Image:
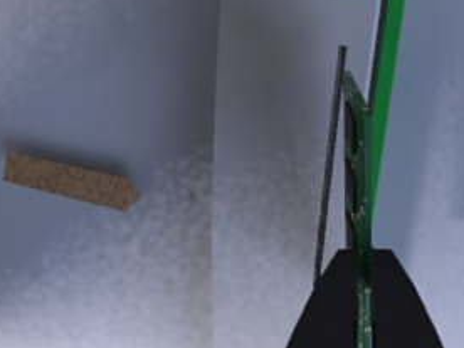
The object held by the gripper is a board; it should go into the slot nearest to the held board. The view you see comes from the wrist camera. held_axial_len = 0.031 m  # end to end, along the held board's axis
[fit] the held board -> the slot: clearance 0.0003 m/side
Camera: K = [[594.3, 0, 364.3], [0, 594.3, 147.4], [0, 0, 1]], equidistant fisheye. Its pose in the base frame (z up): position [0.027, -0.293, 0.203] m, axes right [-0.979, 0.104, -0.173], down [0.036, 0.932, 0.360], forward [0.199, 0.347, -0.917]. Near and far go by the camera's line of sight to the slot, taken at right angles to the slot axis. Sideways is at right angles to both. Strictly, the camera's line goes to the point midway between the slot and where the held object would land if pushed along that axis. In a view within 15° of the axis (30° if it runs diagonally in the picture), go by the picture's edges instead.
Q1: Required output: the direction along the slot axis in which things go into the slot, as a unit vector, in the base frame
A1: [0.00, 0.00, -1.00]

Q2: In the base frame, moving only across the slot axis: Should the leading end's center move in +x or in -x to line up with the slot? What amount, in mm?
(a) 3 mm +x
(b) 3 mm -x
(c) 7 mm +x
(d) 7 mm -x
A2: c

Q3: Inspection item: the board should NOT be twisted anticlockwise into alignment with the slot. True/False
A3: True

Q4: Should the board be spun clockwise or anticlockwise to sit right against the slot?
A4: clockwise

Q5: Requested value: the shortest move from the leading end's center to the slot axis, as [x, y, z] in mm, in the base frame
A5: [7.1, -4.6, 0.0]

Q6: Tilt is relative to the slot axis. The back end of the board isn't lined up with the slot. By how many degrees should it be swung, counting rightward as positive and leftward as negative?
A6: -18°

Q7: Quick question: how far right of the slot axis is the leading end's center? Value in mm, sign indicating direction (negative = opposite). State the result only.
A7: 8

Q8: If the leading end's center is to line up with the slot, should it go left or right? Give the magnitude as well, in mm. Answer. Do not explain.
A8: Left, 8 mm

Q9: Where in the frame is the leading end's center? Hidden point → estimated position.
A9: (347, 208)

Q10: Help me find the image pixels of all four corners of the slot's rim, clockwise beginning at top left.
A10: (338, 48), (346, 50), (319, 285), (312, 284)

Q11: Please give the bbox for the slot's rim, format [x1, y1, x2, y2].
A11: [312, 48, 346, 285]

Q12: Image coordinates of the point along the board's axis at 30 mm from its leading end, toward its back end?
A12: (366, 275)

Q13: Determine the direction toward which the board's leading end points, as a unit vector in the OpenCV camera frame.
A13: [-0.16, -0.39, 0.91]

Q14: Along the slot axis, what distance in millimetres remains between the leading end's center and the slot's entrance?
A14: 10 mm

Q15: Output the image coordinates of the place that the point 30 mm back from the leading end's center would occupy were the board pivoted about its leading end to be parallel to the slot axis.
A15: (320, 270)

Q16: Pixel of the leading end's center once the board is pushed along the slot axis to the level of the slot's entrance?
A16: (354, 192)
